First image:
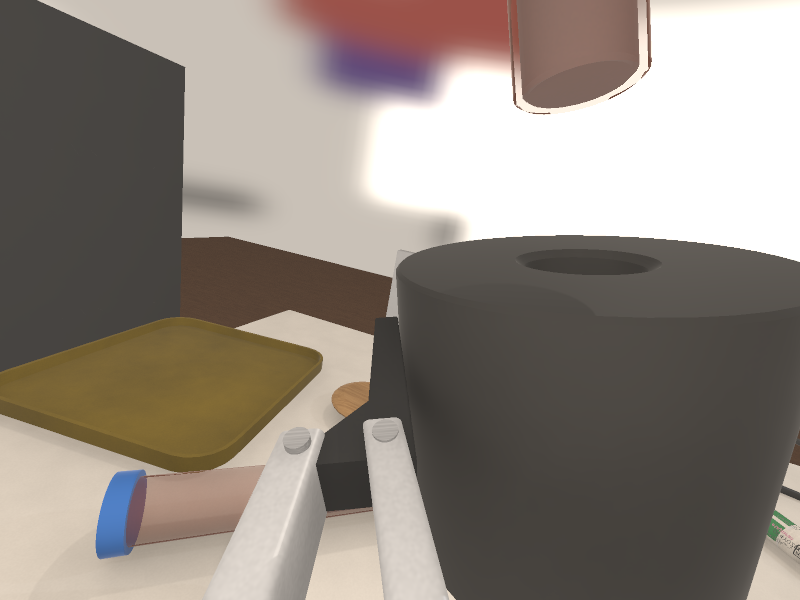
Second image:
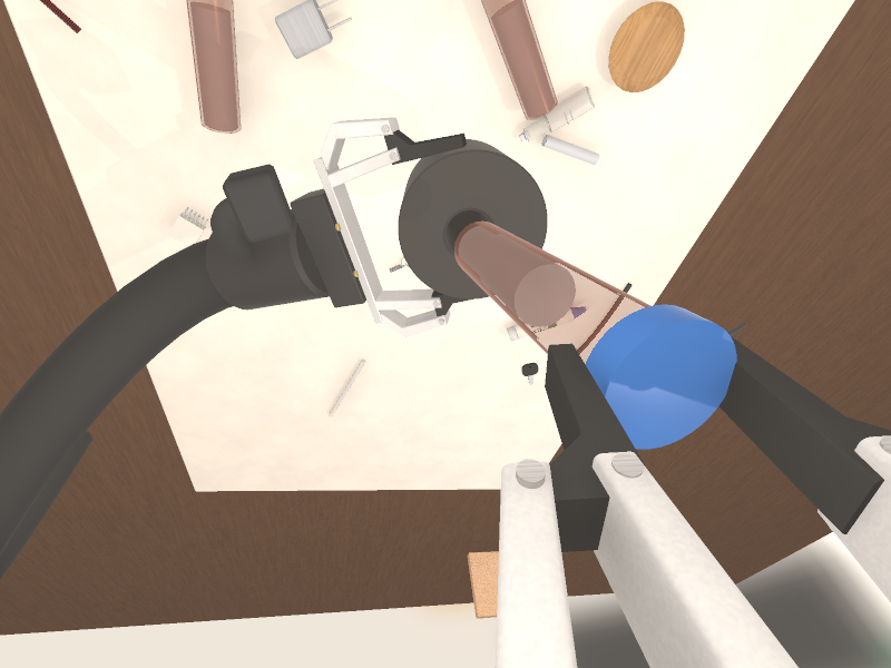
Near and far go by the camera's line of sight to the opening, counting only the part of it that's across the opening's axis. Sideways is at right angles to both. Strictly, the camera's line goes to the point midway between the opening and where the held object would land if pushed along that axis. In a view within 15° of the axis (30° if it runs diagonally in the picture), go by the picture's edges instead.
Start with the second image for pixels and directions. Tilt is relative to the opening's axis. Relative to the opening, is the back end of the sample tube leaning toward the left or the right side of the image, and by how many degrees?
Toward the right side, 12 degrees

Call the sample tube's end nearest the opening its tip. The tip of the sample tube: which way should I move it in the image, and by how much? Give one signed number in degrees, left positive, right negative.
-12°

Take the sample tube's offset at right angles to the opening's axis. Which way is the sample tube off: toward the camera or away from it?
Toward the camera, 3 mm.

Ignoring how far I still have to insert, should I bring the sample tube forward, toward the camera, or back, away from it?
I should bring it back.

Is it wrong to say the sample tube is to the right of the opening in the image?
No

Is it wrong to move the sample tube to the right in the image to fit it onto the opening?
Yes
